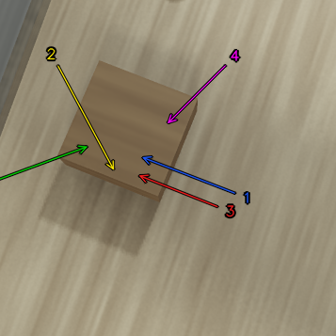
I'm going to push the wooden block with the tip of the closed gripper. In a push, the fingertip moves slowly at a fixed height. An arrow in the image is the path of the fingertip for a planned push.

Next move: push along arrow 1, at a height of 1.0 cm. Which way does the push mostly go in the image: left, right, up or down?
left

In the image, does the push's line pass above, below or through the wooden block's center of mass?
Below it

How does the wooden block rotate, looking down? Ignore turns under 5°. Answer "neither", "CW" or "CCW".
CW
